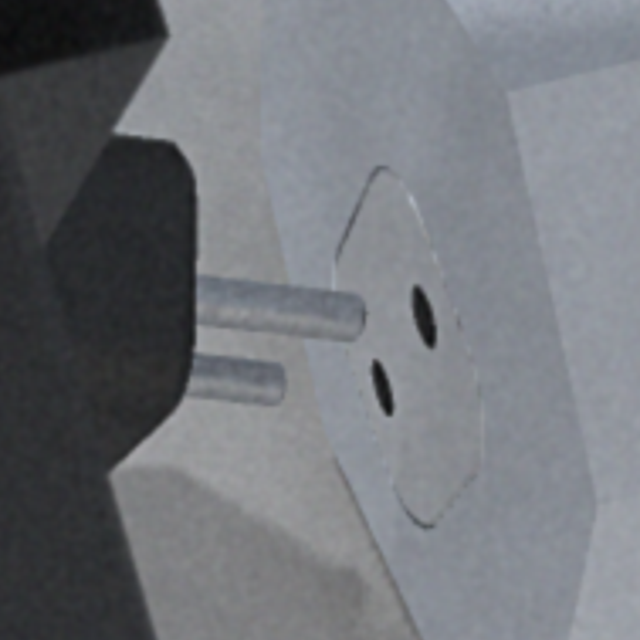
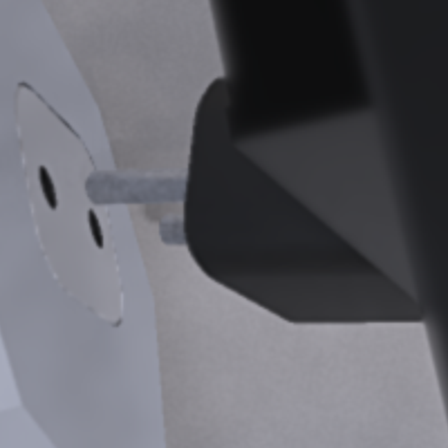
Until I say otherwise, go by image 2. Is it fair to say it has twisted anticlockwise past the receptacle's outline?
No

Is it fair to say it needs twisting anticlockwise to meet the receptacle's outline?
Yes

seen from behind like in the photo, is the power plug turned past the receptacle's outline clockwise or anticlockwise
clockwise

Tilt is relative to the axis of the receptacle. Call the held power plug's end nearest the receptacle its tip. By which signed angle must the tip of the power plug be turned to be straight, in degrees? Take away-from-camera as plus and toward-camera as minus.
-18°

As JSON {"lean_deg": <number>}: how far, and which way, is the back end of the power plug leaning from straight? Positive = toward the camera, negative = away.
{"lean_deg": 18}

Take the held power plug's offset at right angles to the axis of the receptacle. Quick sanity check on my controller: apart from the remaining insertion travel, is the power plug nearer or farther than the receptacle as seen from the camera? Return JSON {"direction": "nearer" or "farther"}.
{"direction": "nearer"}

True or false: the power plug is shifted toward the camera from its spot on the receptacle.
True

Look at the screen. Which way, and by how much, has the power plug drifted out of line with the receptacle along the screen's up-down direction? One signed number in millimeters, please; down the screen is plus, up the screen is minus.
+1.9 mm

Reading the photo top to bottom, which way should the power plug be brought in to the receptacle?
Toward the top

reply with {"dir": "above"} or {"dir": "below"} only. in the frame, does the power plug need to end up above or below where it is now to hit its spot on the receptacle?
{"dir": "above"}

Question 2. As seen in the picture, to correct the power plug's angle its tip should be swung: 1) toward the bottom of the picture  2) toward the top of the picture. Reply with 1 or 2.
1

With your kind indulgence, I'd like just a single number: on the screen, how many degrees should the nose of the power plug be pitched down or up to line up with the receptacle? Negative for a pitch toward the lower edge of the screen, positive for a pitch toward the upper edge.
-11°
